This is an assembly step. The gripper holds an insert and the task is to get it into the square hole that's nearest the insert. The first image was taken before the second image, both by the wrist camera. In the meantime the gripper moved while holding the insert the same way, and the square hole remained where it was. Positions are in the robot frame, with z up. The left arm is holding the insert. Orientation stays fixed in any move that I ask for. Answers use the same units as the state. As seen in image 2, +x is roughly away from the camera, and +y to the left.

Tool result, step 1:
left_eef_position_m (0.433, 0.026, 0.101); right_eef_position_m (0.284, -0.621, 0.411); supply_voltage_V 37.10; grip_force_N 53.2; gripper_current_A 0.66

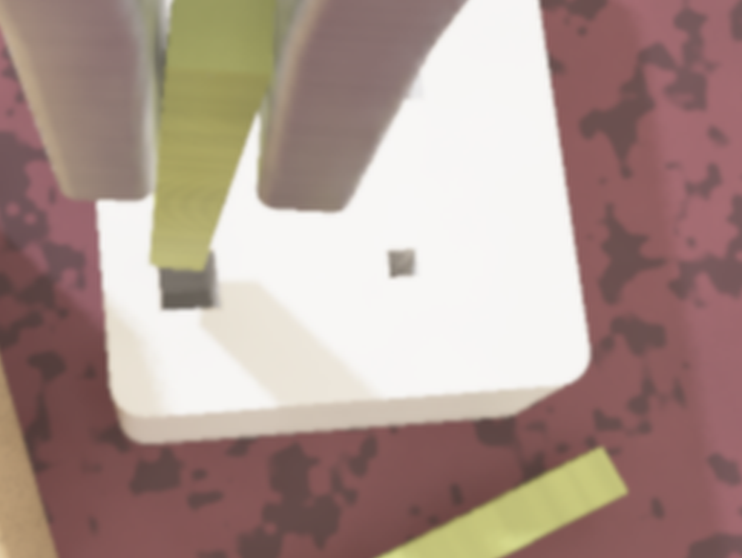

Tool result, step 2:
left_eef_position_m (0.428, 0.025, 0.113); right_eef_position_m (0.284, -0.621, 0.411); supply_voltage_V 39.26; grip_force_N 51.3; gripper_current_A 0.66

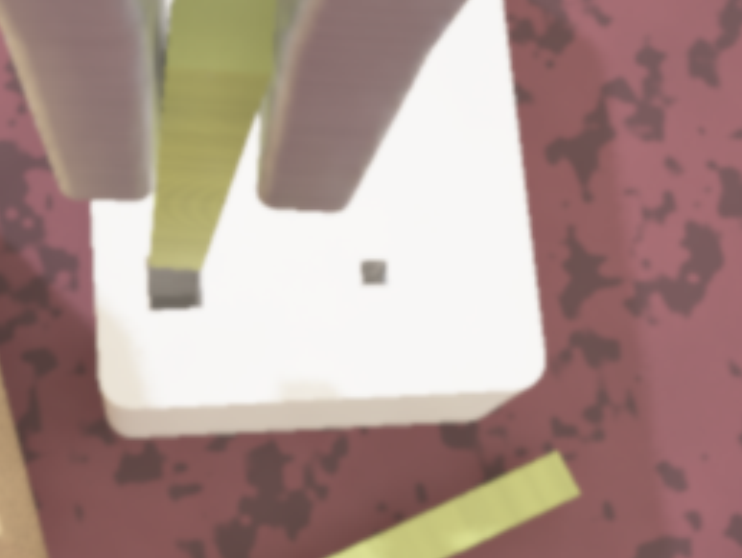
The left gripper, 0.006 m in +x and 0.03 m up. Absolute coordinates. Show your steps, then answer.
Now at (0.428, 0.025, 0.113)
Move by (0.006, 0.000, 0.030)
x: 0.428 + 0.006 = 0.434
y: 0.025 + 0.000 = 0.025
z: 0.113 + 0.030 = 0.143
=> (0.434, 0.025, 0.143)
